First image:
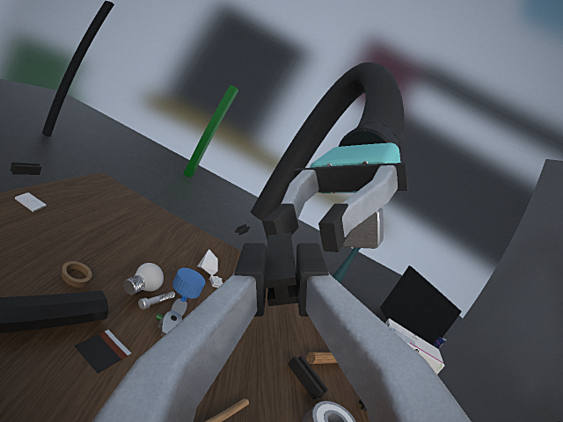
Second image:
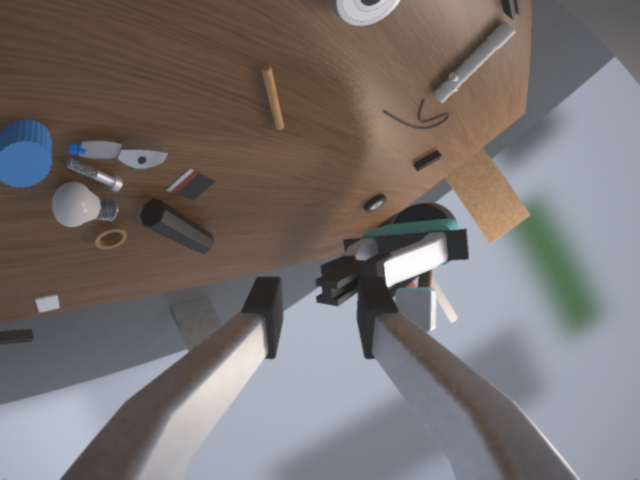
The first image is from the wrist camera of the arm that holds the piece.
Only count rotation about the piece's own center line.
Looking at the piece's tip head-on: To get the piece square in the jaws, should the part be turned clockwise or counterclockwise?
Counterclockwise

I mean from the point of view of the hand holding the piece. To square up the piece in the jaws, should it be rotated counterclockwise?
No
